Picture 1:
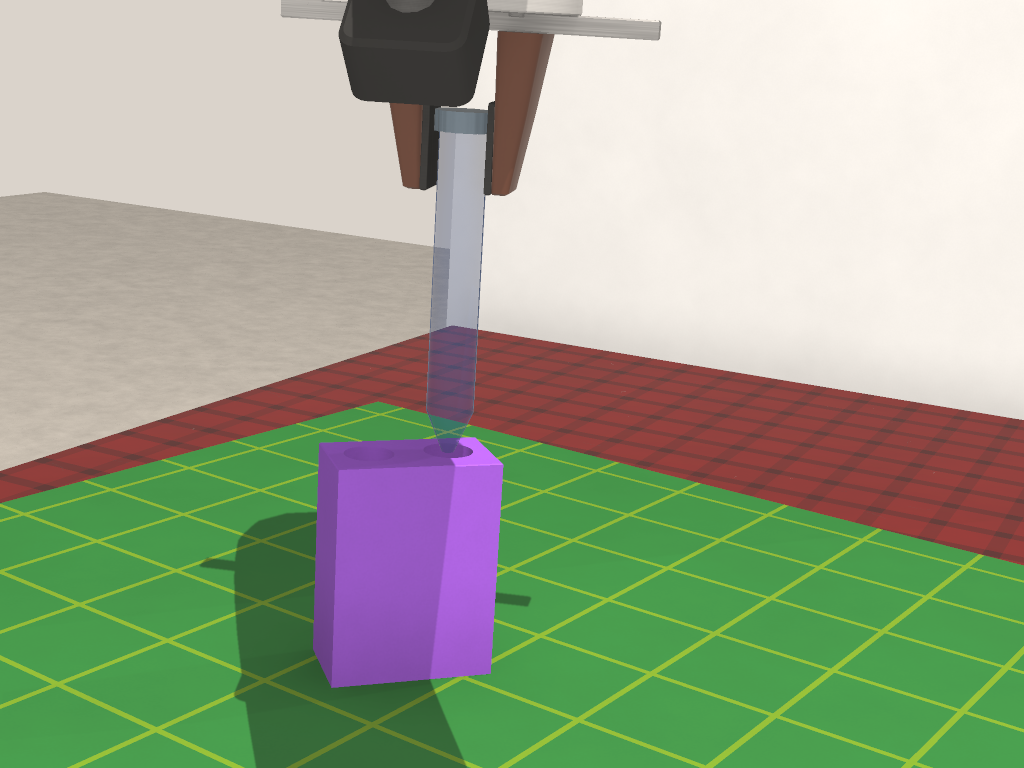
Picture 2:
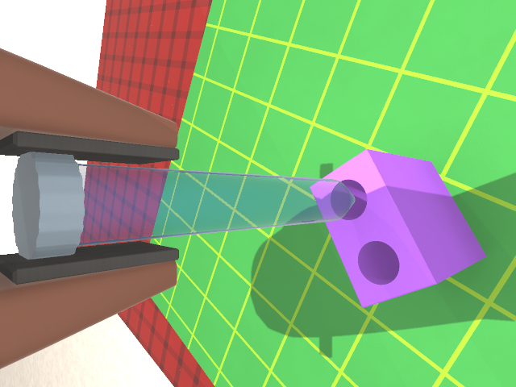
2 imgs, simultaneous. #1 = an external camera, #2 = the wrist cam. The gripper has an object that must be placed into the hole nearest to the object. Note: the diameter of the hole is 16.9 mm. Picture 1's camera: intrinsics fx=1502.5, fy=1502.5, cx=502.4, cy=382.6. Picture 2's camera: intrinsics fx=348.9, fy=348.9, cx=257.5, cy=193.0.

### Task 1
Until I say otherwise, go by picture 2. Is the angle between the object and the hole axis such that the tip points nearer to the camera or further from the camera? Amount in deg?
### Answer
0 degrees
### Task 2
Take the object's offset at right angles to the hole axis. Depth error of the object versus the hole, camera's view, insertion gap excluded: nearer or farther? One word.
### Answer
nearer
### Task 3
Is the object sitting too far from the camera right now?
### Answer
No
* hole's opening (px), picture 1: (448, 450)
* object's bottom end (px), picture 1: (447, 451)
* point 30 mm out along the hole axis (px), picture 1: (452, 364)
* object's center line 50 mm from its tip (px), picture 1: (455, 306)
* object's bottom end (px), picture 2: (350, 199)
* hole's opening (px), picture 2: (348, 199)
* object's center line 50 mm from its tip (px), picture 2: (268, 201)
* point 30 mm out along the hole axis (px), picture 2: (304, 200)
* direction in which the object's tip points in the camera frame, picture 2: [0.70, 0.00, 0.72]
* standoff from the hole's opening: 0.1 mm
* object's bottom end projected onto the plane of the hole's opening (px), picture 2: (350, 199)
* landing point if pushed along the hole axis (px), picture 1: (447, 451)
